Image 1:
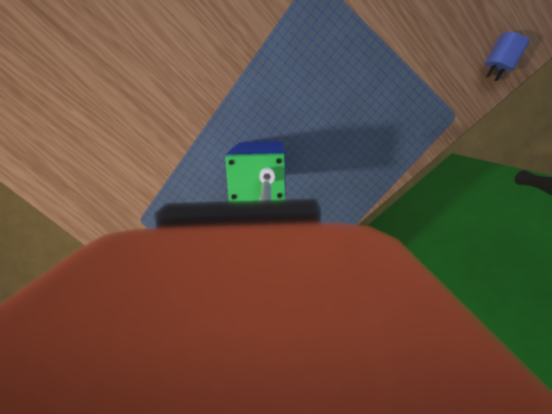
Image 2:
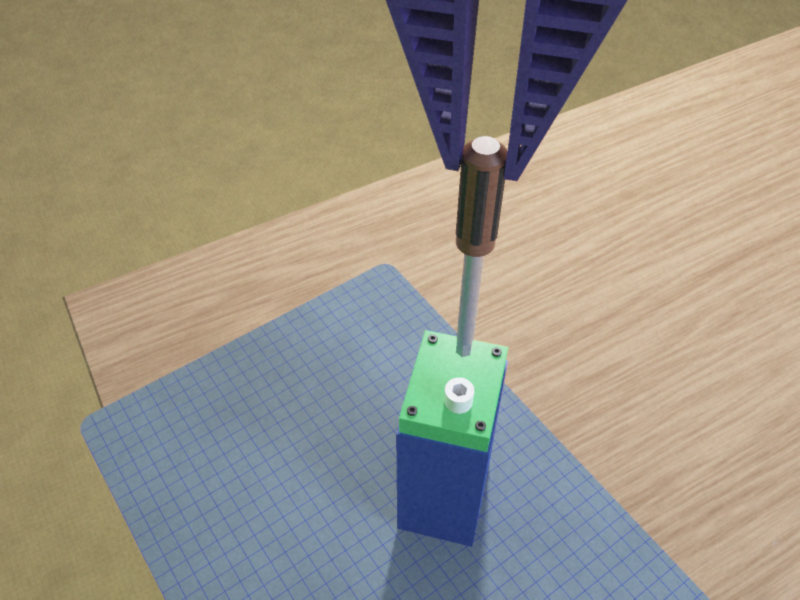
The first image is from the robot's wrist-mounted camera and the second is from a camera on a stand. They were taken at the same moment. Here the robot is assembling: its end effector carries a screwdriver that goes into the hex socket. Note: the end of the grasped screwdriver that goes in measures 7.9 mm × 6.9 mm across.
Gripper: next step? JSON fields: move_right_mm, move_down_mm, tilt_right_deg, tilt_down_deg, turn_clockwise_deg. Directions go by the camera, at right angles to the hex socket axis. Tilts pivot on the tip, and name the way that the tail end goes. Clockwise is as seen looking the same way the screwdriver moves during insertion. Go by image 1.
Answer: {"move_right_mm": 0.0, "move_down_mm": 0.0, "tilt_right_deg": 0, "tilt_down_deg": 0, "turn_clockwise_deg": 0}
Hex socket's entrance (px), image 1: [267, 177]
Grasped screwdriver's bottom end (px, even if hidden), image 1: [266, 185]
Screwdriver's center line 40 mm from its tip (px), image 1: [265, 198]
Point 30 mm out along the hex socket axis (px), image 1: [266, 184]
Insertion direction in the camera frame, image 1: [-0.01, -0.31, 0.95]
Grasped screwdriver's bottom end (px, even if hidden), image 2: [463, 351]
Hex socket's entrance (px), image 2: [459, 389]
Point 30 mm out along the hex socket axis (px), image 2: [463, 354]
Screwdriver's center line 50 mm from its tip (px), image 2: [471, 281]
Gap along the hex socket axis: 0.033 m
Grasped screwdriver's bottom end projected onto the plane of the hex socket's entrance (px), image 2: [459, 389]
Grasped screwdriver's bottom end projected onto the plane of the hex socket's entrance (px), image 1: [267, 177]

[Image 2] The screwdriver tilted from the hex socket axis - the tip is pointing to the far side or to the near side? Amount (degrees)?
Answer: 0 degrees
